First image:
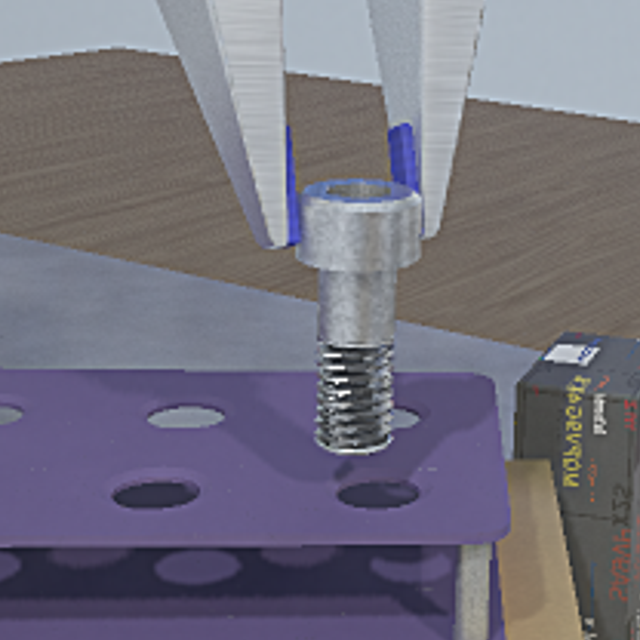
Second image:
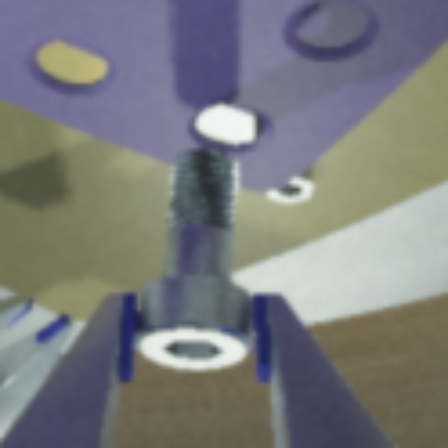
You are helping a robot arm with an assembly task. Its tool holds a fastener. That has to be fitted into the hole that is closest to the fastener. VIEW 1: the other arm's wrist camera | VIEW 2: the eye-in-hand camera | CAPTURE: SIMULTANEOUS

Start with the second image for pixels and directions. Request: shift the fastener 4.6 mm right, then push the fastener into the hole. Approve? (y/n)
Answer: Yes. It's already straight, so go ahead.
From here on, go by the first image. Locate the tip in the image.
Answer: (353, 442)
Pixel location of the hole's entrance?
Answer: (378, 487)
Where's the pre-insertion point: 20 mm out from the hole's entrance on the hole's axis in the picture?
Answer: (381, 365)
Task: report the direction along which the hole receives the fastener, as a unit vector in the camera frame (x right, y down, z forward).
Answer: [-0.05, 0.98, 0.18]
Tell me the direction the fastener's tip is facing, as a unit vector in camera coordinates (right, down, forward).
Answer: [-0.05, 0.98, 0.18]
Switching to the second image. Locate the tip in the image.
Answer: (204, 164)
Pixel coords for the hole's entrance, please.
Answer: (231, 129)
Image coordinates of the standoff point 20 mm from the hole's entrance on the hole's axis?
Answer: (228, 214)
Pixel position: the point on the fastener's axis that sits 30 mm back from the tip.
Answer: (196, 301)
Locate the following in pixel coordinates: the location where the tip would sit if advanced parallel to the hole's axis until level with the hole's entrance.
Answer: (207, 130)
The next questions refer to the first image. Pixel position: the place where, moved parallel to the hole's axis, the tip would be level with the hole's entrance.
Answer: (352, 493)
